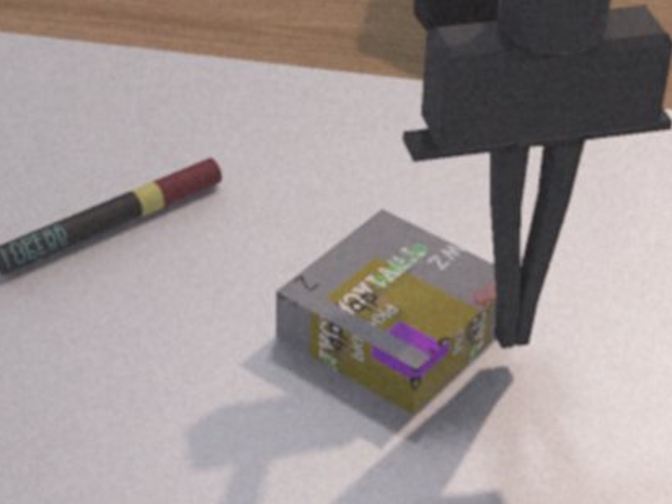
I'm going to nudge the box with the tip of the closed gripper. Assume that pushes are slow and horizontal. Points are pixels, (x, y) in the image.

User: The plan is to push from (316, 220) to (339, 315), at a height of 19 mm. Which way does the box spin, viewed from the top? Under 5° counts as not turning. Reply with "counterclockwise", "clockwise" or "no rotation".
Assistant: counterclockwise
